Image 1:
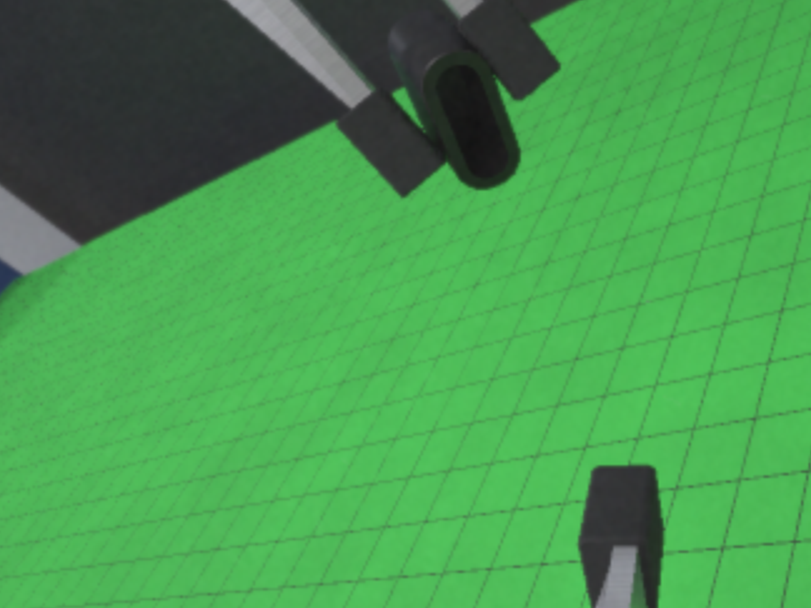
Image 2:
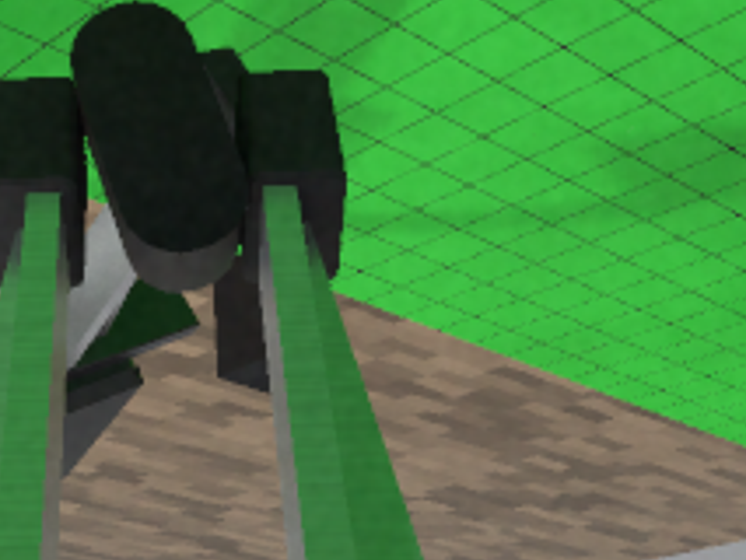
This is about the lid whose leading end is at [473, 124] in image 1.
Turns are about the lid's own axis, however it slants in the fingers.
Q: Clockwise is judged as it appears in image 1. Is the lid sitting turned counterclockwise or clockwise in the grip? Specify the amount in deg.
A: Clockwise, 18°
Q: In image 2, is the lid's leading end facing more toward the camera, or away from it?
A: Away
